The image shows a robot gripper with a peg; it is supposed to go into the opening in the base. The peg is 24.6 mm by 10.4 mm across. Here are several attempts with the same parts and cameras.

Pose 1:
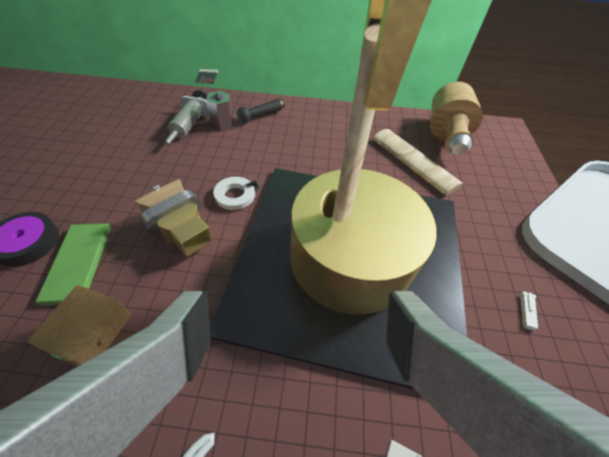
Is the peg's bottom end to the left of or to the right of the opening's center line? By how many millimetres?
8.5 mm right

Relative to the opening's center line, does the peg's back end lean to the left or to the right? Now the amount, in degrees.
1° left

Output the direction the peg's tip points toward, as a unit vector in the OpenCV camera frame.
[-0.04, 0.66, 0.75]

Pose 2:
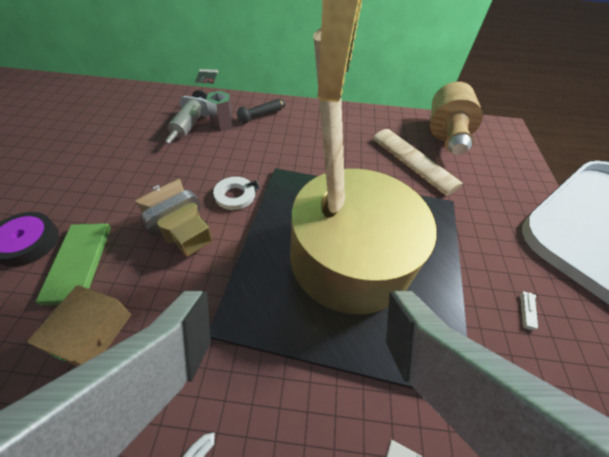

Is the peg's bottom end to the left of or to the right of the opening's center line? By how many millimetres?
3.5 mm right

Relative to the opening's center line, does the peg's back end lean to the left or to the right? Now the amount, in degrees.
11° left

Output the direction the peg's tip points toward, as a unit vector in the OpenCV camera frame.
[0.13, 0.69, 0.71]

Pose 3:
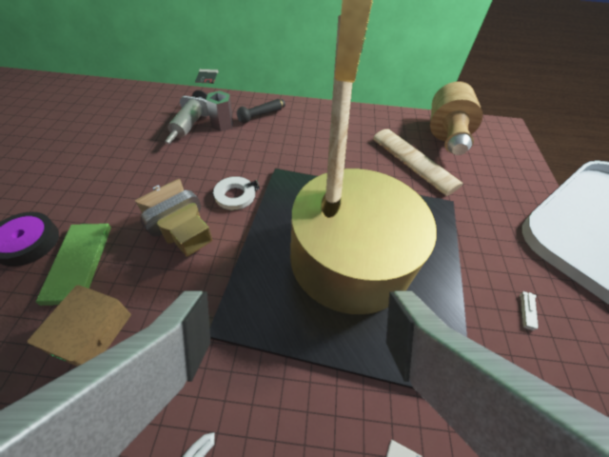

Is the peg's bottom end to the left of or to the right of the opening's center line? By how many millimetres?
0.6 mm right

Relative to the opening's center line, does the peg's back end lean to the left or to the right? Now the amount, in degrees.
5° left

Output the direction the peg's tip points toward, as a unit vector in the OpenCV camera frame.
[-0.02, 0.87, 0.49]
